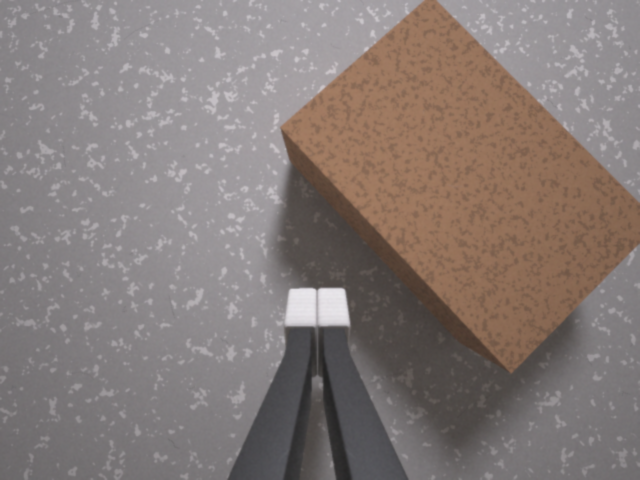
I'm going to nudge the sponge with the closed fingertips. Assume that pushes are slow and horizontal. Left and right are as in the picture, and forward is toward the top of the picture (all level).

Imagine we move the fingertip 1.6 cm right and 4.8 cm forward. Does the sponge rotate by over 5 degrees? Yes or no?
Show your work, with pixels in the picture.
The push goes from [317, 314] to [361, 177].
In the picture, it goes mostly up.
The center of mass is at [446, 187]. Projected to the push's height, it's at [453, 183].
The push's line passes left of the center of mass.
Pushing up, left of the center of mass, turns it clockwise.
Answer: Yes
